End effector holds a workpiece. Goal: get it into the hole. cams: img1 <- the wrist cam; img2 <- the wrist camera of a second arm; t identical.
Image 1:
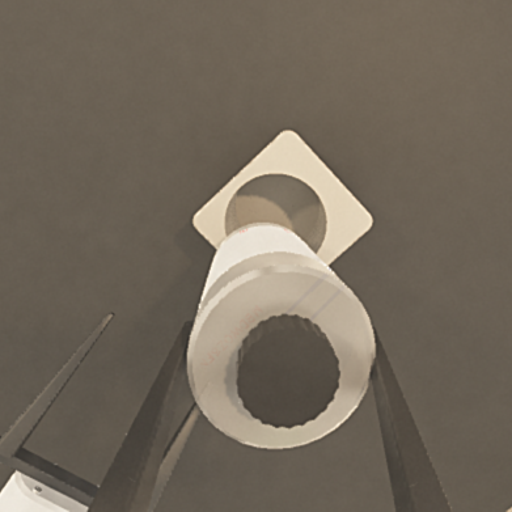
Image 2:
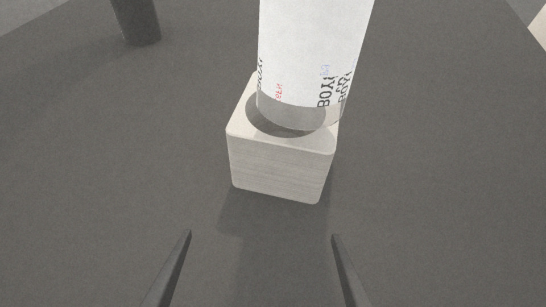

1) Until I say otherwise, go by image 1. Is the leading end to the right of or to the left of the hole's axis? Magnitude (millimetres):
4.4 mm left

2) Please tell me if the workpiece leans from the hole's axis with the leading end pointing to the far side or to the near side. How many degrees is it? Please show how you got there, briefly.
Leading end at [262, 271]
50 mm back along its center line: [268, 293]
If it were straight, that would be at [257, 304]
The difference has a component of 11.7 px to the near side
At about 1.8 px/mm, that's 11.7 / 1.8 = 6.5 mm
Its back end leans asin(6.5 / 50) = 7° that way, so its leading end points to the far side
Final answer: 7° to the far side

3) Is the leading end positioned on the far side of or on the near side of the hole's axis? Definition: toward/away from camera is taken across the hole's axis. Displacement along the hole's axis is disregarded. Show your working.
Image 1: leading end at [262, 271], hole at [275, 224]
Image 2: leading end at [299, 106], hole at [285, 108]
Let g be the gap along the axis, d the offset away from image 1's camera, and s the offset to the right in image 1
s ≈ -4.4 mm
In image 1 it looks 31.1 mm out along the axis: 0.23 g + 0.97 d + 0.03 s = 31.1
In image 2 it looks 2.4 mm out along the axis: 0.76 g - 0.55 d + 0.34 s = 2.4
Solving: g = 24.3 mm, d = 26.4 mm
Final answer: far side

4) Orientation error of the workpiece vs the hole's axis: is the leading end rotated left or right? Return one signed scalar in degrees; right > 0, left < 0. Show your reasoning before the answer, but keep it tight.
Leading end at [262, 271]
50 mm back along its center line: [268, 293]
If it were straight, that would be at [257, 304]
The difference has a component of 9.4 px right
At about 1.92 px/mm, that's 9.4 / 1.92 = 4.9 mm
Its back end leans asin(4.9 / 50) = 6° that way, so its leading end points left
Final answer: -6
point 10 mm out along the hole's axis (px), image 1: [275, 227]
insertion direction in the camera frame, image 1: [-0.03, -0.19, 0.98]
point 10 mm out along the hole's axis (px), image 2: [286, 99]
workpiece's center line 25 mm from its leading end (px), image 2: [303, 75]
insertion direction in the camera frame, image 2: [-0.04, 0.64, 0.76]
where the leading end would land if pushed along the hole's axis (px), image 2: [295, 129]
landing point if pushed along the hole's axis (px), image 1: [264, 259]

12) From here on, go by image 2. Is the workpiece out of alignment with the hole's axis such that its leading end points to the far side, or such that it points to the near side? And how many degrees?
9° to the near side

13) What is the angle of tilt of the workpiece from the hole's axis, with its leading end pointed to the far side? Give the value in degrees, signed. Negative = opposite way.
-9

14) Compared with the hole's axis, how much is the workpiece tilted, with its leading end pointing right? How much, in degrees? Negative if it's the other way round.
-1
